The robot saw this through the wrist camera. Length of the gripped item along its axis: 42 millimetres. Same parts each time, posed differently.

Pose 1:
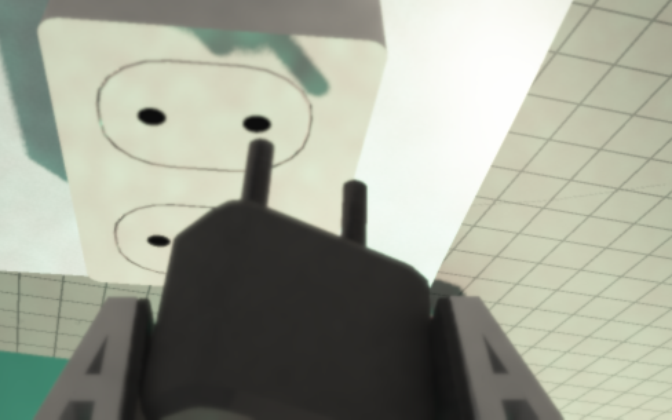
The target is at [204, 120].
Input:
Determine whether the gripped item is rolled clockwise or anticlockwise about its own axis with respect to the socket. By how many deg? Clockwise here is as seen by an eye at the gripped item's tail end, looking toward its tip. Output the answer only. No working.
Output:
28° clockwise
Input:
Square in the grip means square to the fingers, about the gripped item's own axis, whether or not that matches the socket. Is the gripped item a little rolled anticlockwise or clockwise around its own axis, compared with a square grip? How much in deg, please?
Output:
31° clockwise
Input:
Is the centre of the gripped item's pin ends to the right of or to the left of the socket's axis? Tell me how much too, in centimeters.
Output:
1.87 cm right
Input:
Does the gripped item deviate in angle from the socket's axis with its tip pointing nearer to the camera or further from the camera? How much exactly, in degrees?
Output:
4° nearer

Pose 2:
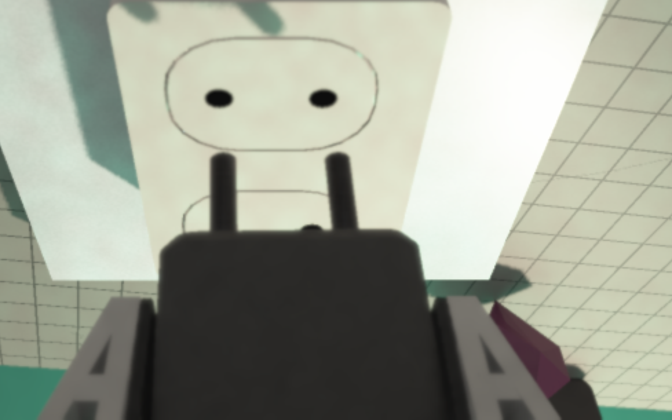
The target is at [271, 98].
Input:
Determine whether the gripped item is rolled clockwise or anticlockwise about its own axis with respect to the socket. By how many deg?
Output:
5° clockwise
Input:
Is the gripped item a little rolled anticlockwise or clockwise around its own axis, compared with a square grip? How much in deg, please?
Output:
5° clockwise
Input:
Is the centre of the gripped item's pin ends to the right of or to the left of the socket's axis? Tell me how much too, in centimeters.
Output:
0.14 cm right
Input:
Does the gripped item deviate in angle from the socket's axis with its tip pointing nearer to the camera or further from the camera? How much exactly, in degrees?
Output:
12° nearer

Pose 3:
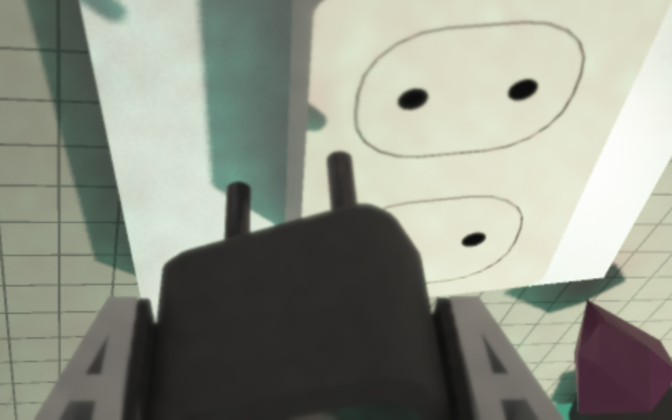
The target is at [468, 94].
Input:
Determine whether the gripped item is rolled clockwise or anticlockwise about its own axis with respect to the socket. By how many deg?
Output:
27° anticlockwise
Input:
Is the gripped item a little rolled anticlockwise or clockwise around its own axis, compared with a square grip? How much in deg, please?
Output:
27° anticlockwise
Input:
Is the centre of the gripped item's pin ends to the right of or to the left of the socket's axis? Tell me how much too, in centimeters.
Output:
3.29 cm left
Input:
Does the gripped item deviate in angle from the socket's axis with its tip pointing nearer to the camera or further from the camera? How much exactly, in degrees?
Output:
0°

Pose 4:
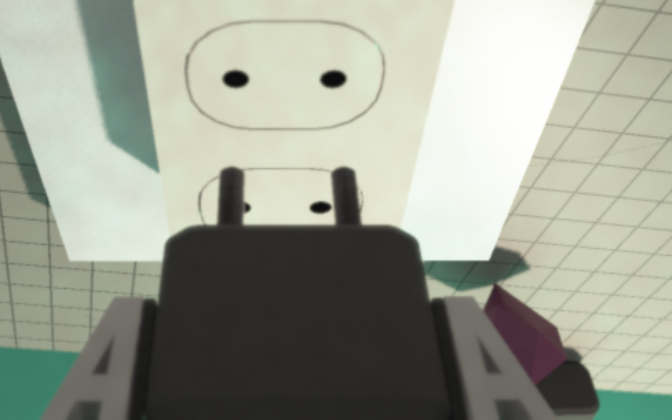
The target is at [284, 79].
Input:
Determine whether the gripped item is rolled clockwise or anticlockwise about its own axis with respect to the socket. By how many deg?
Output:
0°
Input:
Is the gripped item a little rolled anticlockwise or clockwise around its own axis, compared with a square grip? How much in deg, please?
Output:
0°
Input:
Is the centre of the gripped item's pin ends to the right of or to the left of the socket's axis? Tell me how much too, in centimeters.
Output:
0.00 cm
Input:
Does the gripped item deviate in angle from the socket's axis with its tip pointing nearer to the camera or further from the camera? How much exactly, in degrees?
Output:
0°

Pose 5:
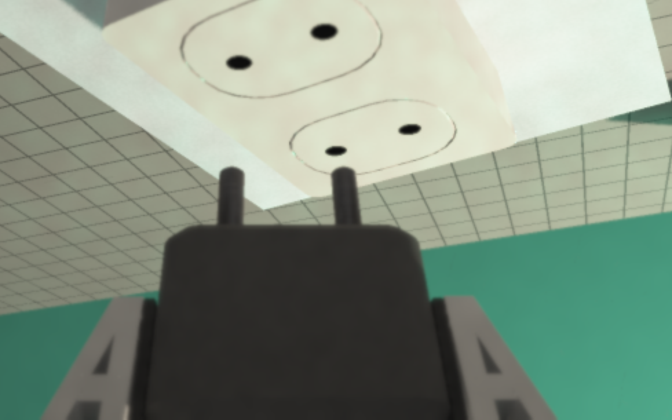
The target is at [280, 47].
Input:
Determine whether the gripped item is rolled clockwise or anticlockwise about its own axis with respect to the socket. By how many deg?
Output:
31° clockwise
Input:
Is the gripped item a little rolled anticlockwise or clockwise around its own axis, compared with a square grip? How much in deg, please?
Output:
0°
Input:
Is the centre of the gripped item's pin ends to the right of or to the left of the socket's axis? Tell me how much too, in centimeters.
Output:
0.02 cm right
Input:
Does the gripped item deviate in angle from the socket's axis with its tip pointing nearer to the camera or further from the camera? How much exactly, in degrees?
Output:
10° further

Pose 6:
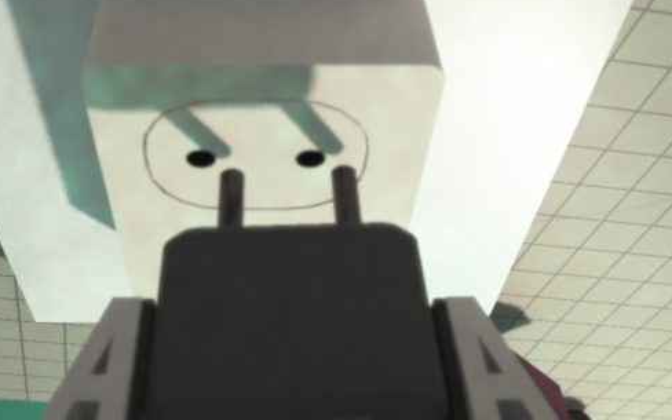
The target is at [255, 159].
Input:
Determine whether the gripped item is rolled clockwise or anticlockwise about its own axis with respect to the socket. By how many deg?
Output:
3° anticlockwise
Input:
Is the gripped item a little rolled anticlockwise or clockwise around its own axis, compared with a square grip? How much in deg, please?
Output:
3° anticlockwise
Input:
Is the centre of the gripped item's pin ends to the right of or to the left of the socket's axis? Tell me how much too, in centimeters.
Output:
0.55 cm right
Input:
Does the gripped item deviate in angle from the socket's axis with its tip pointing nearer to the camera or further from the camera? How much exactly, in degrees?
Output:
0°

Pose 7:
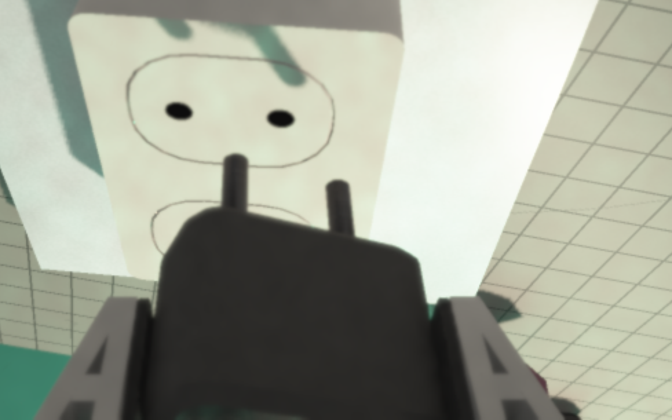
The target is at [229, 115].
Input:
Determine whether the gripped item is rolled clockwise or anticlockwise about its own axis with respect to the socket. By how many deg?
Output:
22° clockwise
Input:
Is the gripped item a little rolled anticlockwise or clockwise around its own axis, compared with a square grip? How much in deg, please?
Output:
22° clockwise
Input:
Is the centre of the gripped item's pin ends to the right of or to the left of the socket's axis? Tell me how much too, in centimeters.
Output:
1.15 cm right
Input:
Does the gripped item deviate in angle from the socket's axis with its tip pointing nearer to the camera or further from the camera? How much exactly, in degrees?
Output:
1° further

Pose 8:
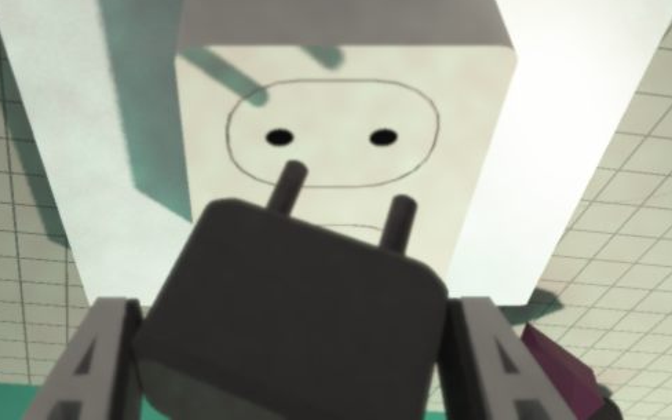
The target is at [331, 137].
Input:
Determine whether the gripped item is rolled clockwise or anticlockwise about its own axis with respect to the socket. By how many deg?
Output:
0°
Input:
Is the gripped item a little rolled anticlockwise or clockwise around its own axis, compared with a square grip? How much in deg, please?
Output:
0°
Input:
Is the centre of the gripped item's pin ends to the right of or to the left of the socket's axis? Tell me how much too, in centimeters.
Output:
0.25 cm right
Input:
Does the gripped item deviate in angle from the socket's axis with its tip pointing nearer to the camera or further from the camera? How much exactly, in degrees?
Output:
4° further
